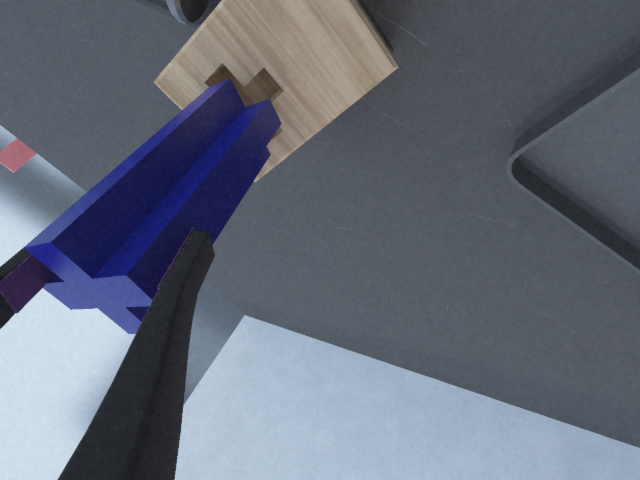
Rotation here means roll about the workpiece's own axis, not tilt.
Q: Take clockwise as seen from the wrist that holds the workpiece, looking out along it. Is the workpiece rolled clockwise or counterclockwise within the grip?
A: Counterclockwise

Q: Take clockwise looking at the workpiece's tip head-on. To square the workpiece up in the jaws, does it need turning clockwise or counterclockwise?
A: Counterclockwise
